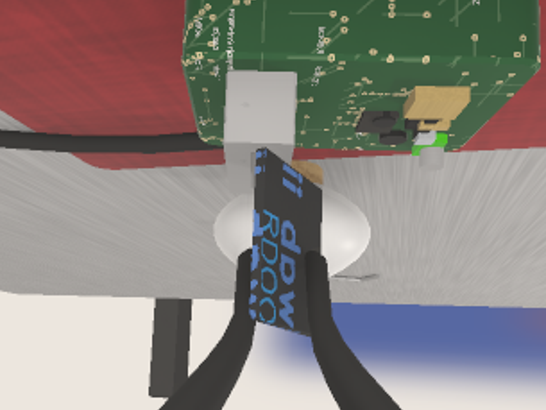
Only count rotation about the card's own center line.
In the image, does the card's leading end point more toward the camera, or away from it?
away

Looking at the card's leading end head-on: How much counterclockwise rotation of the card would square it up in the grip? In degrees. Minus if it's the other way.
32

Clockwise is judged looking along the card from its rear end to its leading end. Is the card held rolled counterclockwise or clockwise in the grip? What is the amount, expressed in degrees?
counterclockwise, 32°

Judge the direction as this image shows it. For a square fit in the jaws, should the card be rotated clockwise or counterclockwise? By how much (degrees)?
clockwise, 32°

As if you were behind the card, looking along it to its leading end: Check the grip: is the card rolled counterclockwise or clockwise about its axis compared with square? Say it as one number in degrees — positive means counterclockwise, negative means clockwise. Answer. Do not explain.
32
